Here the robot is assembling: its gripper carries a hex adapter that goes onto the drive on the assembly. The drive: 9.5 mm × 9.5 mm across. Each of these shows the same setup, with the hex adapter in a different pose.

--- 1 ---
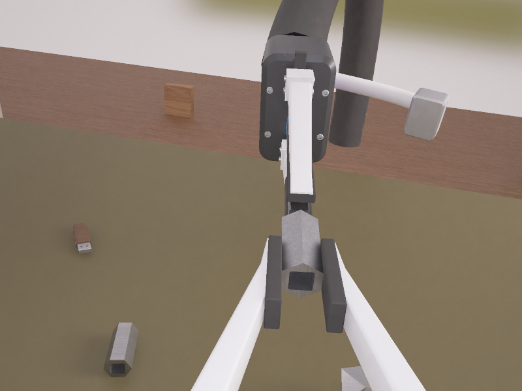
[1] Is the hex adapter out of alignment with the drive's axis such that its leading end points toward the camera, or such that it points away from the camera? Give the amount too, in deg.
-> 0°
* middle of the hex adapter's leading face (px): (299, 225)

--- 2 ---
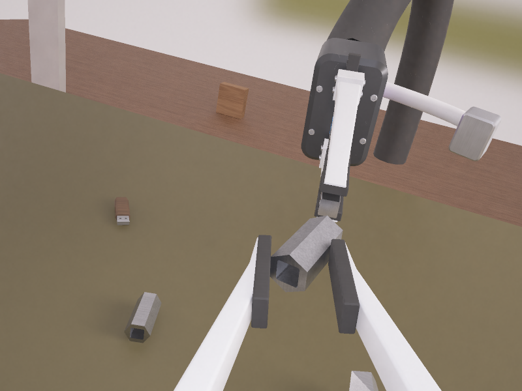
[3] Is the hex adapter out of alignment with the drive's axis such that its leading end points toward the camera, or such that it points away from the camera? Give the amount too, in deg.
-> away, 3°
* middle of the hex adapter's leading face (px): (325, 232)

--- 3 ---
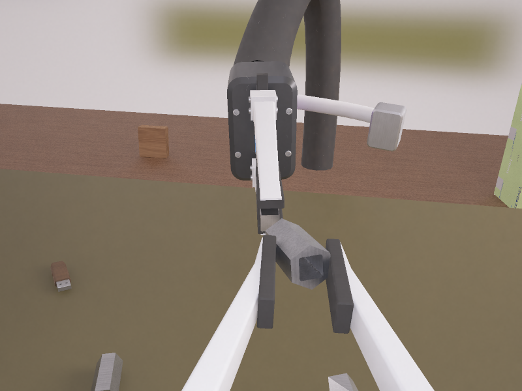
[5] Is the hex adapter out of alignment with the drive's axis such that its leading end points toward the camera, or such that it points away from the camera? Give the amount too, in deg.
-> away, 12°
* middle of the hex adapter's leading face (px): (282, 237)

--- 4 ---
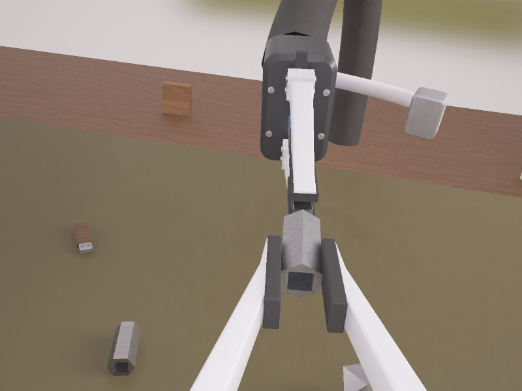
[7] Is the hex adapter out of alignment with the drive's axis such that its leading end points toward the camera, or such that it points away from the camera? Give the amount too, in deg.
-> 0°
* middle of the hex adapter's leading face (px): (301, 225)

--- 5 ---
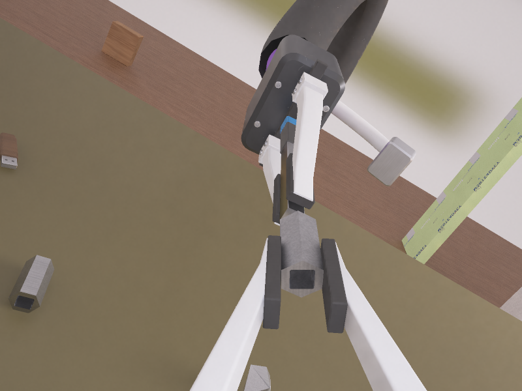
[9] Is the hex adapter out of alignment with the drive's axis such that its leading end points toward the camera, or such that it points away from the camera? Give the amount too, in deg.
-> away, 3°
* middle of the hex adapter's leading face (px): (297, 227)

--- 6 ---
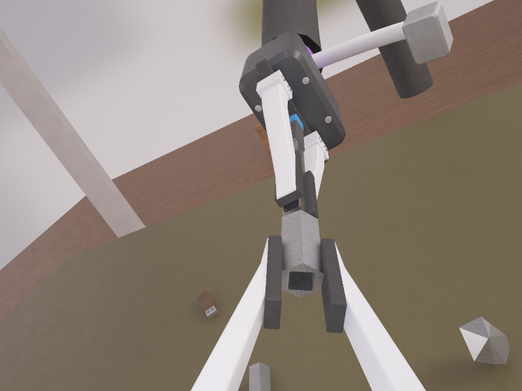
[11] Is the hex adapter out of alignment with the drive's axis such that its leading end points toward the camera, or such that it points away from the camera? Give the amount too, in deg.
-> 0°
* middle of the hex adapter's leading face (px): (299, 225)

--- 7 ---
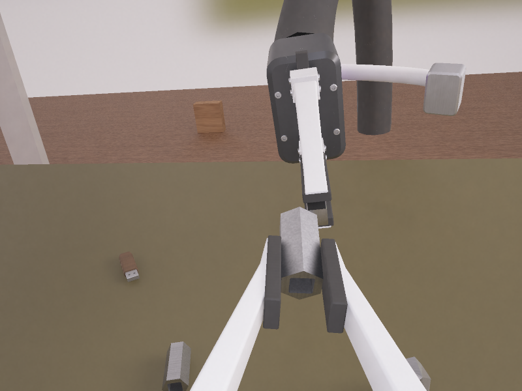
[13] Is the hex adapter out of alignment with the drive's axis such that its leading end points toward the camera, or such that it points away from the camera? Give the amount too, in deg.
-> toward, 9°
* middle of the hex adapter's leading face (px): (297, 221)
